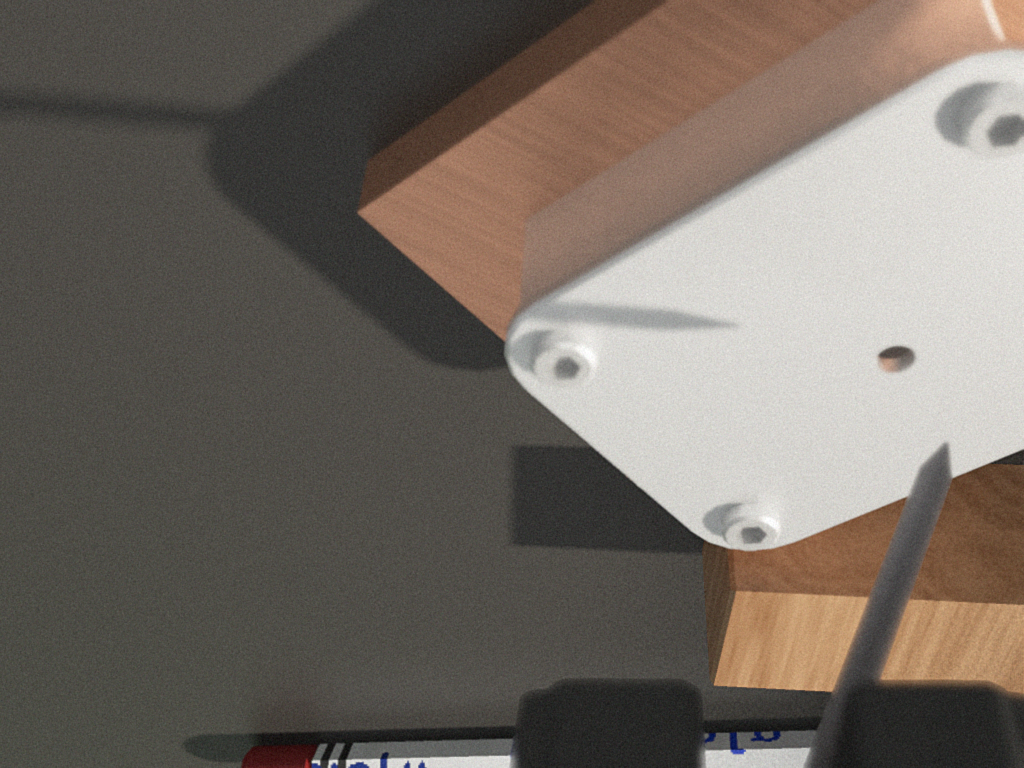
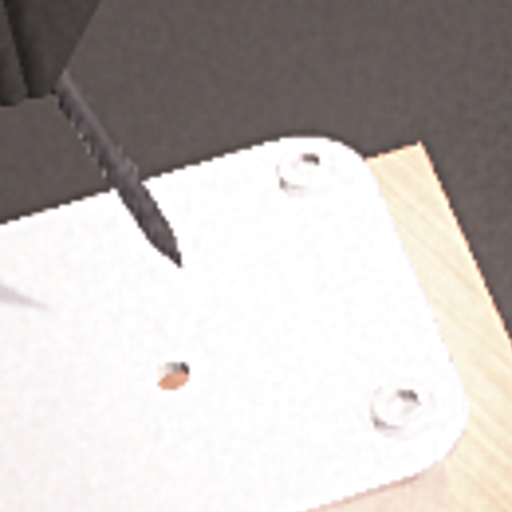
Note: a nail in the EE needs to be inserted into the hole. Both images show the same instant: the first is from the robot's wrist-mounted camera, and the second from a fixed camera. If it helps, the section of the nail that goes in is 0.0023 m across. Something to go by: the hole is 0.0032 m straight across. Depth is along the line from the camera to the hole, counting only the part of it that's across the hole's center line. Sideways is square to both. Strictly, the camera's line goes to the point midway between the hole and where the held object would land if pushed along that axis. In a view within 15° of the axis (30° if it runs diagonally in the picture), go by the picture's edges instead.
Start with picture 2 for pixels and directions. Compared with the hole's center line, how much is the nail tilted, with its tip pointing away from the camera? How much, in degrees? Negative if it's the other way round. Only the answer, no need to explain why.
-18

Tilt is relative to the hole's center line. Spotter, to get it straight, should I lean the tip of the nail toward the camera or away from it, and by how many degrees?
Away from the camera, 18°

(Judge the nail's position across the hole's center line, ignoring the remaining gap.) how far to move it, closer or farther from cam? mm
closer, 1.4 mm

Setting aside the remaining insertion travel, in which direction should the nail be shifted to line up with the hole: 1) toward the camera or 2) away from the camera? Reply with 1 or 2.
1

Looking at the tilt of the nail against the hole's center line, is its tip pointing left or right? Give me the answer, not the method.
Right

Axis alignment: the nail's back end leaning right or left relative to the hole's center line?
Left
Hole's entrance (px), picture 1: (895, 359)
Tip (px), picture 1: (946, 443)
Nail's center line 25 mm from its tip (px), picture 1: (848, 706)
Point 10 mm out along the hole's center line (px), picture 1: (915, 455)
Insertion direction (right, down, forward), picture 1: [0.05, -0.73, 0.68]
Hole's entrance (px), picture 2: (172, 375)
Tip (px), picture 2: (182, 268)
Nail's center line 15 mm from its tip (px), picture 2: (92, 129)
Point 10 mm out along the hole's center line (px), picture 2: (154, 298)
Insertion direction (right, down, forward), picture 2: [0.08, 0.72, 0.69]
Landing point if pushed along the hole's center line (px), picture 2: (202, 354)
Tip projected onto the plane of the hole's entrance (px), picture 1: (921, 336)
